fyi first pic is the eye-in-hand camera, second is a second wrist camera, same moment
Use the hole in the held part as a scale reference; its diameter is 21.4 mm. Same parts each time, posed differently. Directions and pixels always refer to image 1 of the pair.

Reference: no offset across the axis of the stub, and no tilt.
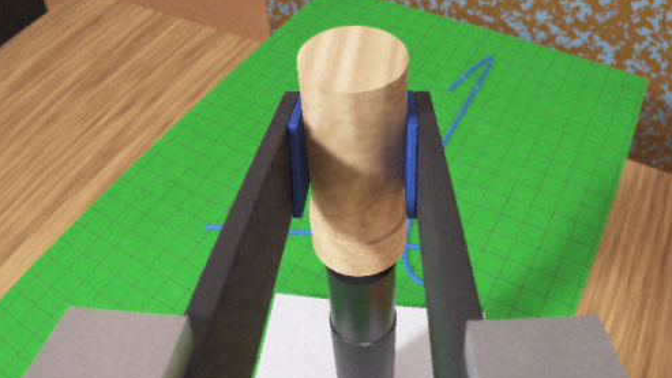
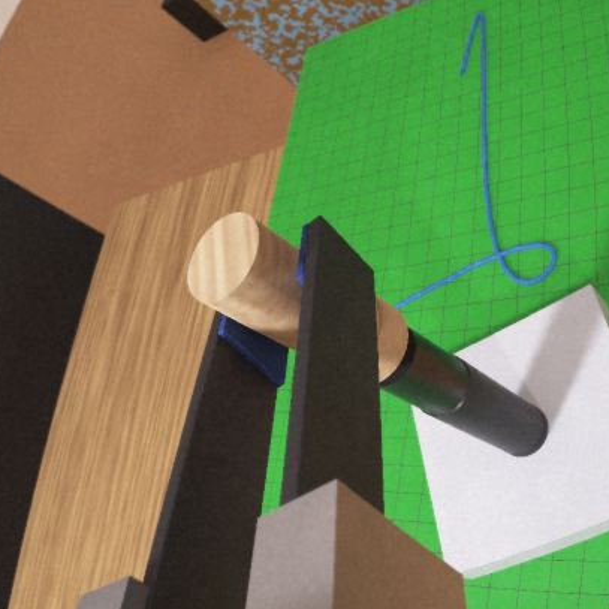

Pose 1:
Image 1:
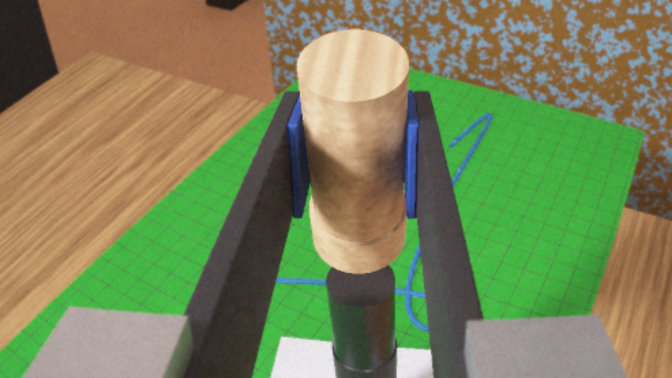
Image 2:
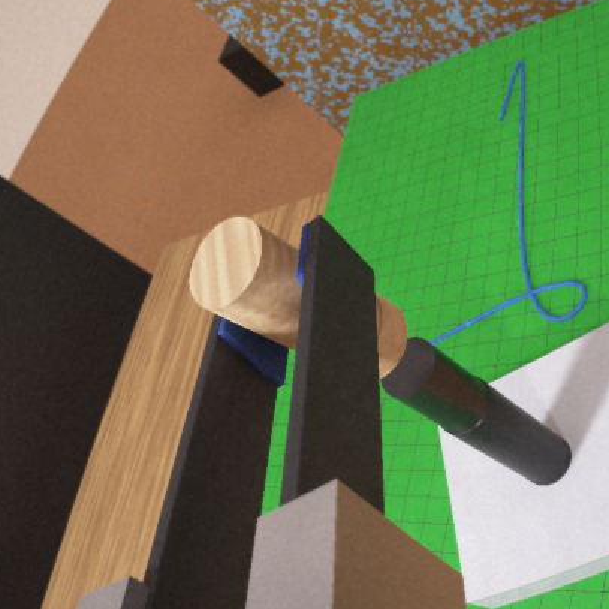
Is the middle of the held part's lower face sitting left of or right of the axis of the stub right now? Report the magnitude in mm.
0.3 mm right

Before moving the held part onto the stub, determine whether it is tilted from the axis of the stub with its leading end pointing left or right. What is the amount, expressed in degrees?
0°

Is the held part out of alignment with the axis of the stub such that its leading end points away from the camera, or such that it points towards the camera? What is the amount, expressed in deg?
10° away

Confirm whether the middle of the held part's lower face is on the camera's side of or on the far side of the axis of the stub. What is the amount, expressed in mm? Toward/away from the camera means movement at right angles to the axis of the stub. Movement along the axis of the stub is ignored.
0.3 mm to the camera's side

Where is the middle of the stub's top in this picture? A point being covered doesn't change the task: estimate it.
[360, 279]

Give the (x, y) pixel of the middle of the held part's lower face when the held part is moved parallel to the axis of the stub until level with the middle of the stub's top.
[361, 280]

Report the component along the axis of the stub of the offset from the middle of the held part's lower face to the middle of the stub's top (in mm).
19.2

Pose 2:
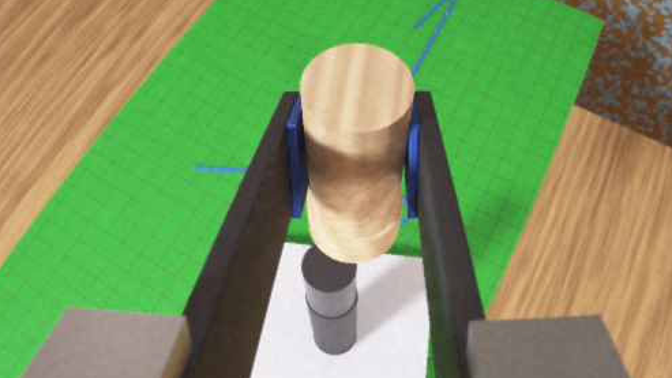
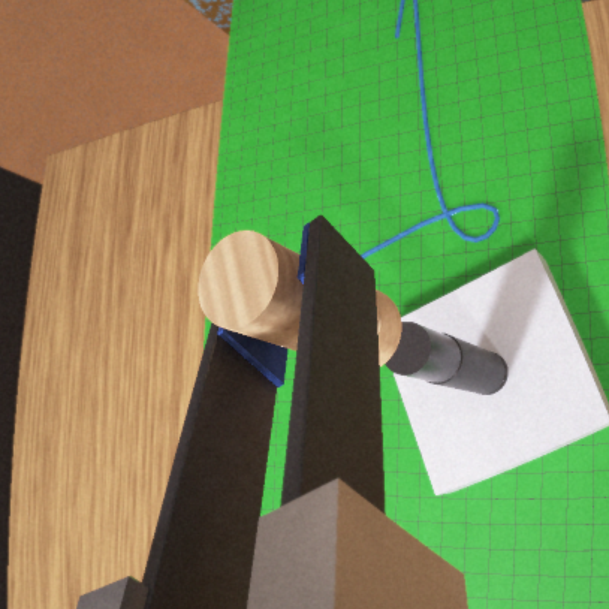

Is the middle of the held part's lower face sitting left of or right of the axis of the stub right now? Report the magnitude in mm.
8.3 mm right

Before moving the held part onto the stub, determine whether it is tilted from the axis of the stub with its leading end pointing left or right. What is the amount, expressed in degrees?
0°

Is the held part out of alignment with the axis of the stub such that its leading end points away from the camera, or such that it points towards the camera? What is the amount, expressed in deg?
3° towards

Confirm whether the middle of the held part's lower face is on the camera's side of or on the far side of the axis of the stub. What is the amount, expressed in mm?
8.0 mm to the camera's side

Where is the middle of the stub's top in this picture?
[329, 266]

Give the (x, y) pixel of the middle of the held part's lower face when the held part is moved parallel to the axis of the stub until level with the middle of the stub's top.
[352, 286]

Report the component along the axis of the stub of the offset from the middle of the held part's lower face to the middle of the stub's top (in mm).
56.7

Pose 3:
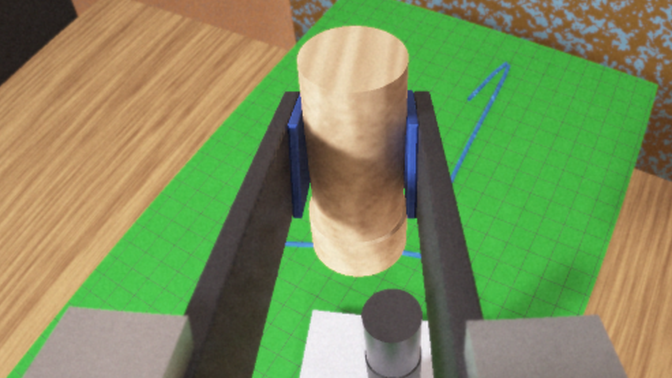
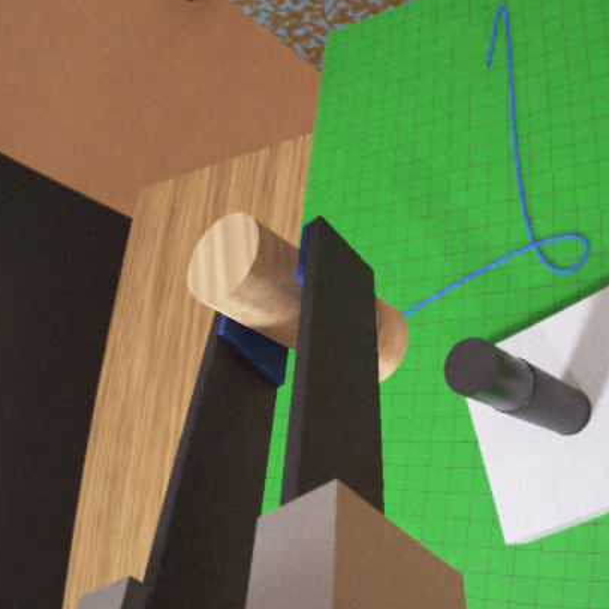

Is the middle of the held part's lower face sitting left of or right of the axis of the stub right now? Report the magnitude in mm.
8.0 mm left

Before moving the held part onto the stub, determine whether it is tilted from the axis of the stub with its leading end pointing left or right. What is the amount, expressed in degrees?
2° left

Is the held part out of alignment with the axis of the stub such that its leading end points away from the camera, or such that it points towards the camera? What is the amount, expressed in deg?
5° towards

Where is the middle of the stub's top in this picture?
[392, 315]

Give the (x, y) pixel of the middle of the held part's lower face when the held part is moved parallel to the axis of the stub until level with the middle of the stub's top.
[367, 315]

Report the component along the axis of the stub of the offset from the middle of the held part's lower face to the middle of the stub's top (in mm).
48.2

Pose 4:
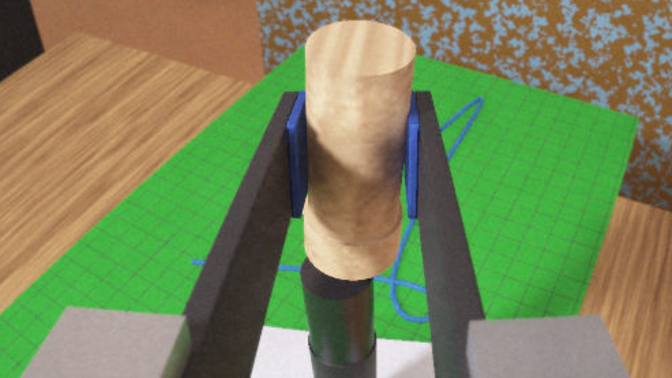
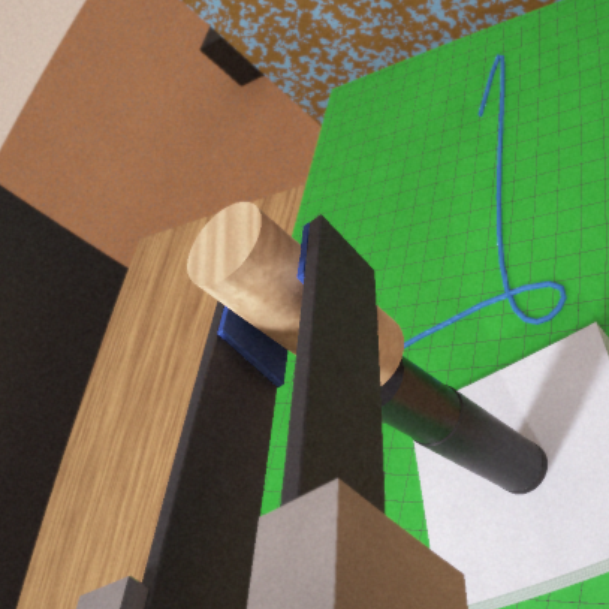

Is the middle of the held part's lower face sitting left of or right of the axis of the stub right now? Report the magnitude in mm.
4.5 mm right

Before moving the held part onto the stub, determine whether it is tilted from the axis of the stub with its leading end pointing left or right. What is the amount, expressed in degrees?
3° left

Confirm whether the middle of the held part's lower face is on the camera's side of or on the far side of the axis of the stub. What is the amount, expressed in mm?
0.7 mm to the far side

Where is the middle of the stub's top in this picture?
[336, 270]

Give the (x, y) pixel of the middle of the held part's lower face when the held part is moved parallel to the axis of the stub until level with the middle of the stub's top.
[353, 268]

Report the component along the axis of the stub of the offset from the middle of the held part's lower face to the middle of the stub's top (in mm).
9.9
